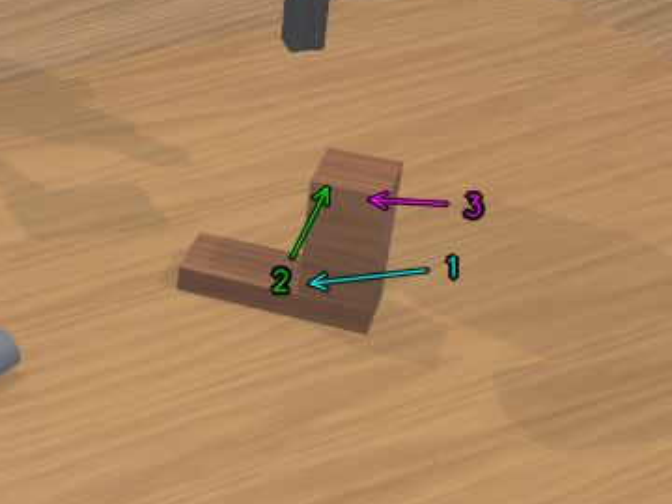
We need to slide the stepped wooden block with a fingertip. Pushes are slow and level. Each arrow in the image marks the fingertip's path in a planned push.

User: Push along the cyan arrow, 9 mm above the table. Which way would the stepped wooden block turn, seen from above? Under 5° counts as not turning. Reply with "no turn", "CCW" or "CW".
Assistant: CW
